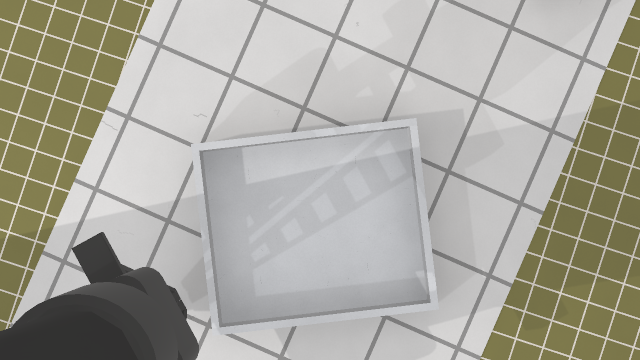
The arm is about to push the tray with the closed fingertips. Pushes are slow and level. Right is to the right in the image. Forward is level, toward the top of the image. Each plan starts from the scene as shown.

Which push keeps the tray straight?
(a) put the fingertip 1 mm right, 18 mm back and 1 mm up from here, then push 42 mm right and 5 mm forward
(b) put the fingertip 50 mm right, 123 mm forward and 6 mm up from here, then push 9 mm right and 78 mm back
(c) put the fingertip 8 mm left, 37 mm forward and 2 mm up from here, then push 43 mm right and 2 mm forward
(c)
